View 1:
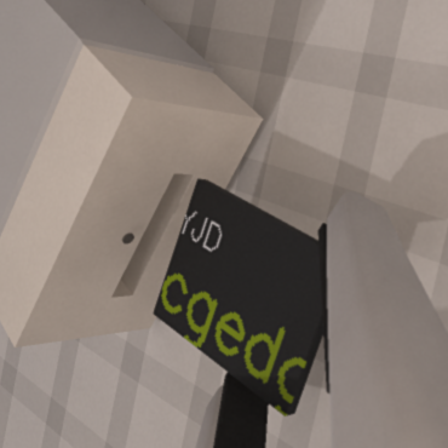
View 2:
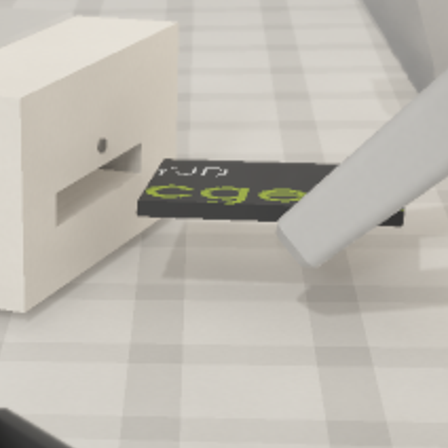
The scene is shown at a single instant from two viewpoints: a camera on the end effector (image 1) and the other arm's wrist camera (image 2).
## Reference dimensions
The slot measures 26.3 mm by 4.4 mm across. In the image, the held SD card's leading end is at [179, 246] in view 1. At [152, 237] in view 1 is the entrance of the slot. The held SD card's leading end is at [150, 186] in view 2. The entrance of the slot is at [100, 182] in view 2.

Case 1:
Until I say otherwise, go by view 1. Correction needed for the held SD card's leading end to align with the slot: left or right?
left

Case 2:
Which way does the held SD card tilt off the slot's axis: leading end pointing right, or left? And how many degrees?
left, 12°

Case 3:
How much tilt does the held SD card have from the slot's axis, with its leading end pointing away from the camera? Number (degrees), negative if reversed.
9

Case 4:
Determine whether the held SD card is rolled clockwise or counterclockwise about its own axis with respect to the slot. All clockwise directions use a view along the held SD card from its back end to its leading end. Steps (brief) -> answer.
Across its leading end, its midline runs from [157, 312] to [201, 178]
Matched to the slot, that would run from [160, 312] to [198, 178]
So it's rolled about 3° clockwise
So: clockwise

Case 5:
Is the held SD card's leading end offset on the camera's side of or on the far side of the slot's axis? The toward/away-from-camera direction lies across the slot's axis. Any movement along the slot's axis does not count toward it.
camera's side
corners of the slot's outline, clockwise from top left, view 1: [174, 173], [195, 174], [132, 295], [111, 297]
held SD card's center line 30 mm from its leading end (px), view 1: [308, 331]
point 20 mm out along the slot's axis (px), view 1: [215, 317]
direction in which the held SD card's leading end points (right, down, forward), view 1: [-0.74, -0.32, 0.59]
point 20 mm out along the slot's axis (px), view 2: [246, 199]
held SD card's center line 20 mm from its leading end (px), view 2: [306, 191]
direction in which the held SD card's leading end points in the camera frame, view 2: [-0.96, -0.07, 0.27]
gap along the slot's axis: 5.8 mm
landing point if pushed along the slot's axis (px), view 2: [109, 181]
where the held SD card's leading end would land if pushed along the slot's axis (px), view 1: [161, 224]

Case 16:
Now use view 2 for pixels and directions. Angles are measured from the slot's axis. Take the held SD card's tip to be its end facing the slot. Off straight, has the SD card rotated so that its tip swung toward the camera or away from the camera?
Toward the camera

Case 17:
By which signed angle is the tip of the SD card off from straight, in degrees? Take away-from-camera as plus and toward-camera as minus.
-15°
